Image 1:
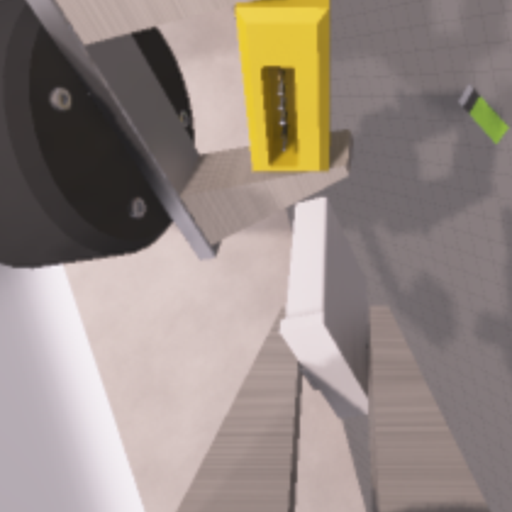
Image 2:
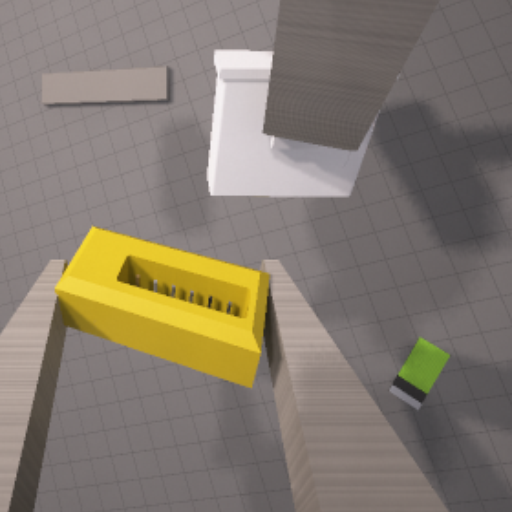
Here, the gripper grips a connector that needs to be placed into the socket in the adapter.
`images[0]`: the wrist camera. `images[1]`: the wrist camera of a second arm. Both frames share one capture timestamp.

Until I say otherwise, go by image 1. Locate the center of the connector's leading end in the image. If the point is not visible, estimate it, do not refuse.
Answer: (333, 244)
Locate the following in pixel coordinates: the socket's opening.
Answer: (281, 120)
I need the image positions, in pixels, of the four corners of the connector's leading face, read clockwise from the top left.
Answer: (294, 202), (326, 195), (367, 280), (338, 286)
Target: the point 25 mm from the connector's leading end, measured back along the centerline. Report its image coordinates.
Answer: (331, 357)
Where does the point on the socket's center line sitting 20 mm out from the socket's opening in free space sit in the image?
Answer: (272, 181)
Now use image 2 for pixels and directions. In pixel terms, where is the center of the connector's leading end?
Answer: (276, 185)
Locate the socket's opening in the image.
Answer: (183, 284)
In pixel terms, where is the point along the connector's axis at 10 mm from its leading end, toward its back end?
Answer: (285, 146)
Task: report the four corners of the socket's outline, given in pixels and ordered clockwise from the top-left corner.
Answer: (127, 254), (251, 288), (246, 319), (115, 280)
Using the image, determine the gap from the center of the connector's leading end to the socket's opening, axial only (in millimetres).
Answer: 23 mm
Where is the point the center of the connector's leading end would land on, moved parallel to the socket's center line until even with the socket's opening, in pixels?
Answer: (260, 259)
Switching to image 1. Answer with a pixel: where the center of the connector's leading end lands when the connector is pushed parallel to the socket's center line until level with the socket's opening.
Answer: (334, 170)
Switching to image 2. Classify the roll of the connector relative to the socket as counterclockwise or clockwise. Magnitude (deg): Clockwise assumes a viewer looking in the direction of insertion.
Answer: Counterclockwise, 19°
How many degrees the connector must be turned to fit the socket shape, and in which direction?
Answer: 19° clockwise
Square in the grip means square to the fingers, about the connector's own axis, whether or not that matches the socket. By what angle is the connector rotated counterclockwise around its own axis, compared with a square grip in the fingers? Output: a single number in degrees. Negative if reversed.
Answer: 19
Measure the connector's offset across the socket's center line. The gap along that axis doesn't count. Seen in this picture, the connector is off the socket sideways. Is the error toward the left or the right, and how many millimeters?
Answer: Toward the right, 16 mm
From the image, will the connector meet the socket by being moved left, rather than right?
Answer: Yes
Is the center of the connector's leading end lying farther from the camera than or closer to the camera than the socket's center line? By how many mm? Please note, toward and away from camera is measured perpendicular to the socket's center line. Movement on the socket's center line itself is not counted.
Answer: Farther, 11 mm
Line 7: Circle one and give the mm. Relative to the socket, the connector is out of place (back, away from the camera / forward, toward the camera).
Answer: Back, away from the camera, 11 mm
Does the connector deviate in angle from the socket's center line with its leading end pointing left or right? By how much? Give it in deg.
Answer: 0°
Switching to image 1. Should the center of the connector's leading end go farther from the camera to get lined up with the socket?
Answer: No
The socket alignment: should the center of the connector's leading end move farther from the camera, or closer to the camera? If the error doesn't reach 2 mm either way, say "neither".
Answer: Closer
